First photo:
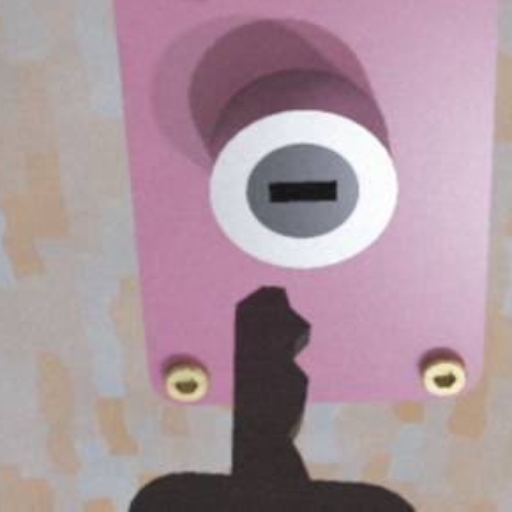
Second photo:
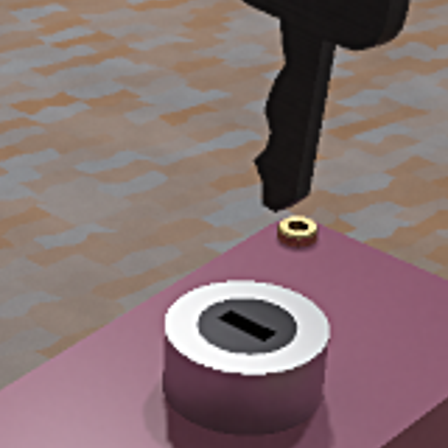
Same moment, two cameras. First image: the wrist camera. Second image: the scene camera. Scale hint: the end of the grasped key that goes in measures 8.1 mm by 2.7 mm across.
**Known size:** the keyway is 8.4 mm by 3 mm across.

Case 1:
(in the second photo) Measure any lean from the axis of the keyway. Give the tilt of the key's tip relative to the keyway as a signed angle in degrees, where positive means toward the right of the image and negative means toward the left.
-4°
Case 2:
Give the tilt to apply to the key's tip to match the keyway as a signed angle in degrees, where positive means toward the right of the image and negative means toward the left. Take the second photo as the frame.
+4°
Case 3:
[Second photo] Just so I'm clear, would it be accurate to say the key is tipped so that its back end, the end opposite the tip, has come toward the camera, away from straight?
No
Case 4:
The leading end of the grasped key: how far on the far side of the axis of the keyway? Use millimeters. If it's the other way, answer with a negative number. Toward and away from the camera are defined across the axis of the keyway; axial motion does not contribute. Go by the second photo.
-3.1
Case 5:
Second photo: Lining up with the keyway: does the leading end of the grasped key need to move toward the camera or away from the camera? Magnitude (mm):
Away, 3.1 mm
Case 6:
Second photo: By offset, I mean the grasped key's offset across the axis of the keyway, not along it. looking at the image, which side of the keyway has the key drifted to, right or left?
right
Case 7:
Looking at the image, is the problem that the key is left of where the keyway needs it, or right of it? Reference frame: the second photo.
It's right of it.
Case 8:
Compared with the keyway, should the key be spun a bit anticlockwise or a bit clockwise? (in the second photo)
anticlockwise
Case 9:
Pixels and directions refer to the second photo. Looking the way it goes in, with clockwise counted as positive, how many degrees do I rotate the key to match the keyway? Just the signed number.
-6
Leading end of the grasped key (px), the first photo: (272, 295)
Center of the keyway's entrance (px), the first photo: (302, 191)
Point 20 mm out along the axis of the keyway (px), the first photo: (309, 292)
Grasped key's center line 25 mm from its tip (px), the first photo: (274, 484)
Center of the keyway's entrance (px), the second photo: (246, 325)
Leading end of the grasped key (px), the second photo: (276, 206)
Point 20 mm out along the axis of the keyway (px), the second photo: (255, 203)
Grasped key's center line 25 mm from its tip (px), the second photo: (306, 28)
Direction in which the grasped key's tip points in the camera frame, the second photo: [-0.05, 0.84, 0.54]
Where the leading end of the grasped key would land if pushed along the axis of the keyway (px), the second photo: (265, 339)
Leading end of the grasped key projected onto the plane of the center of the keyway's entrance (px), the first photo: (270, 186)
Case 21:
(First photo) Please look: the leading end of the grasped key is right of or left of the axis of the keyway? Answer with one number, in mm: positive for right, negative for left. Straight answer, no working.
-4.0
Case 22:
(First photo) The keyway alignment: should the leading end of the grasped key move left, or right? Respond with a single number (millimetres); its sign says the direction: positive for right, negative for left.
4.0
